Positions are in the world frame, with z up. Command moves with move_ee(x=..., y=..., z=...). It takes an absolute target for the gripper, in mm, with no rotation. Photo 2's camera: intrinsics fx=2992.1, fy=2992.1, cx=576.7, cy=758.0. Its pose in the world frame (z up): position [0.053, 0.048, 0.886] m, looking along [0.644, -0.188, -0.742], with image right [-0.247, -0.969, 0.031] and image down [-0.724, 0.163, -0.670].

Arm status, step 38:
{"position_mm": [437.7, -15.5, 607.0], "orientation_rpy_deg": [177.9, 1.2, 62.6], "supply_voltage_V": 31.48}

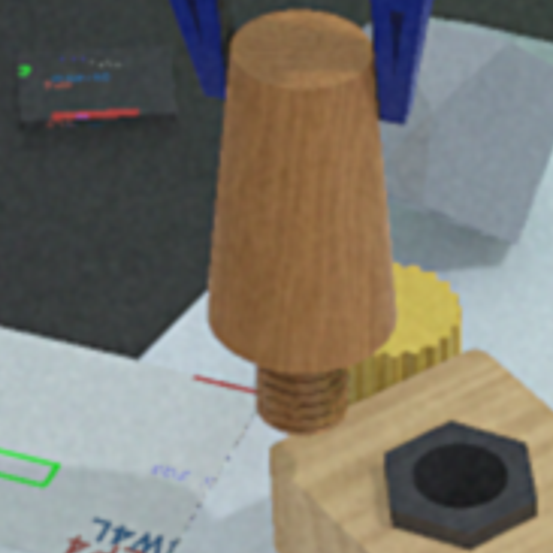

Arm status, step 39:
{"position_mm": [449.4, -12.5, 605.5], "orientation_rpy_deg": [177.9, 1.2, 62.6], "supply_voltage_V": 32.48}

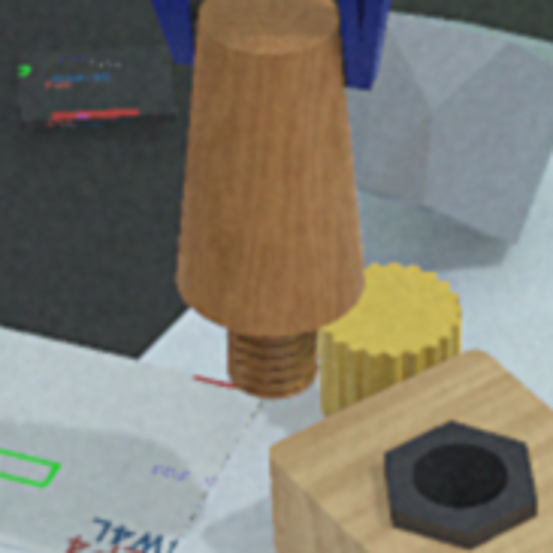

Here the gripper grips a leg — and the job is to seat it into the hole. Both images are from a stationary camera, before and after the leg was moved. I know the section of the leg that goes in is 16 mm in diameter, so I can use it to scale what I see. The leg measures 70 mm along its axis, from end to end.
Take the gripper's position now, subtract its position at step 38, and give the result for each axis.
[11.7, 3.0, -1.5]
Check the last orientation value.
[177.9, 1.2, 62.6]
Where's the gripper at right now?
[449.4, -12.5, 605.5]
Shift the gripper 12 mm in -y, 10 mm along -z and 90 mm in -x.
move_ee(x=359.4, y=-24.5, z=595.5)
